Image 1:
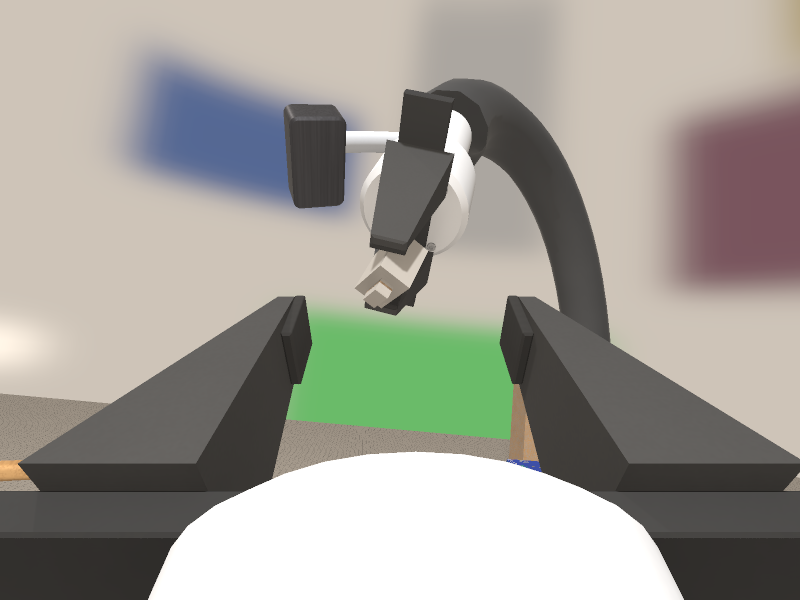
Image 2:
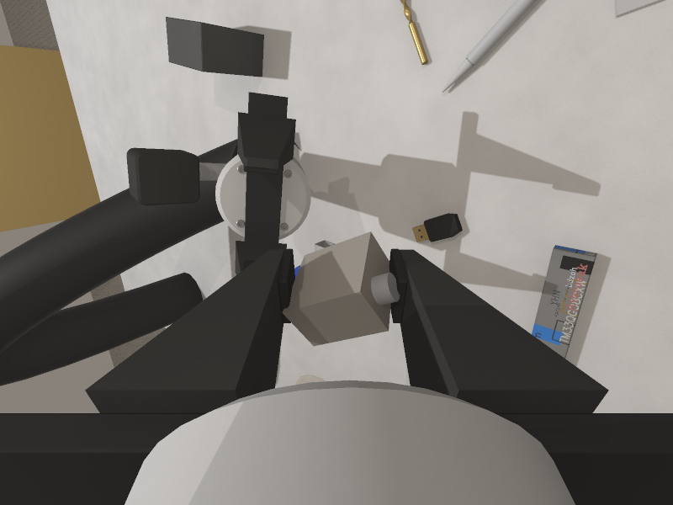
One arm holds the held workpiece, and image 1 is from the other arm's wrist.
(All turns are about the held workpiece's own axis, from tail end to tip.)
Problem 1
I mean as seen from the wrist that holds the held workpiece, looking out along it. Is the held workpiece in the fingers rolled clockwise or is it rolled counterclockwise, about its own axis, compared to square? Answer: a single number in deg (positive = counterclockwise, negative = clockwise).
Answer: +31
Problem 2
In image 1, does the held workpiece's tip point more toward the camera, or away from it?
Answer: Toward
